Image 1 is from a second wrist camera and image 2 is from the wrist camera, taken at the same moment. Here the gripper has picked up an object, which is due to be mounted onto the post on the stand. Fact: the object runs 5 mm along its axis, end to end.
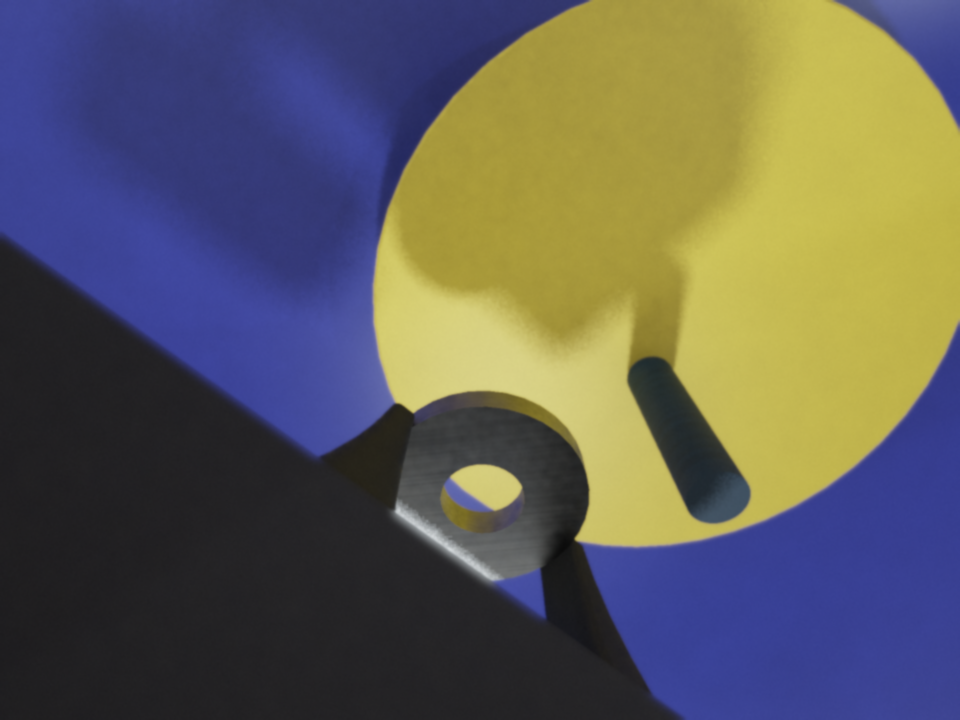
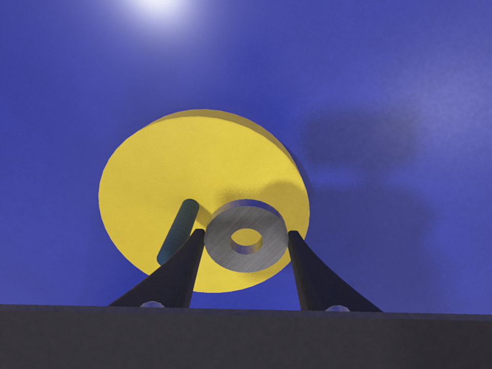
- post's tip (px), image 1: (718, 498)
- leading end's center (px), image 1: (483, 479)
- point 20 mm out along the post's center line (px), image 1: (765, 582)
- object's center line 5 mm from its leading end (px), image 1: (482, 498)
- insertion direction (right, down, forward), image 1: [0.00, -0.43, 0.90]
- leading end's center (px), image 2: (246, 233)
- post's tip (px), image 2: (168, 260)
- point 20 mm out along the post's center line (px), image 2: (153, 296)
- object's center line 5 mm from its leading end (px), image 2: (246, 241)
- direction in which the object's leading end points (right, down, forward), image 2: [-0.01, -0.45, 0.89]
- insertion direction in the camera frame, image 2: [0.01, -0.46, 0.89]
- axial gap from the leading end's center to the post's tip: 6.7 mm
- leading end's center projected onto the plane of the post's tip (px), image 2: (246, 223)
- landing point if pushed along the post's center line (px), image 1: (482, 456)
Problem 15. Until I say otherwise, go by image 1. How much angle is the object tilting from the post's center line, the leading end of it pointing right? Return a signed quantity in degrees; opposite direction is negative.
1
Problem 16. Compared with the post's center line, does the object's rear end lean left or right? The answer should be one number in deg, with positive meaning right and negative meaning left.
-1
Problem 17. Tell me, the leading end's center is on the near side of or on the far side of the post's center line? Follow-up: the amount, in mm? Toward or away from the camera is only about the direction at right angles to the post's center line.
near side, 22.2 mm
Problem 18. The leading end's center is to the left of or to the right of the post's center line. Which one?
left
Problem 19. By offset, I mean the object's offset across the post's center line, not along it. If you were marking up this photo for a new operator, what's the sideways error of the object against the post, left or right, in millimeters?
Left, 37.3 mm
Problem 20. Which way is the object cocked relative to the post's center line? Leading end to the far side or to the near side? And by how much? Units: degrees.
far side, 1°
